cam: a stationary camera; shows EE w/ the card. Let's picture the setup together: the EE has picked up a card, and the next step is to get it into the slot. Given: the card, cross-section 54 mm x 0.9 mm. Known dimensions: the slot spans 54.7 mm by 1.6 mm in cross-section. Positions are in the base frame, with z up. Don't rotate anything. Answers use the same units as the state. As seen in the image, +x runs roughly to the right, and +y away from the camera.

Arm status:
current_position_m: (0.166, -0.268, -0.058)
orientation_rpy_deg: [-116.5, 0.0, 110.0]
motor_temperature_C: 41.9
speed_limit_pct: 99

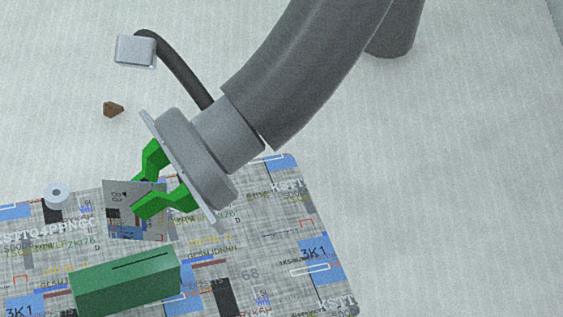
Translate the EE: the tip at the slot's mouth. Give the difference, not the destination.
(0.000, -0.005, -0.027)
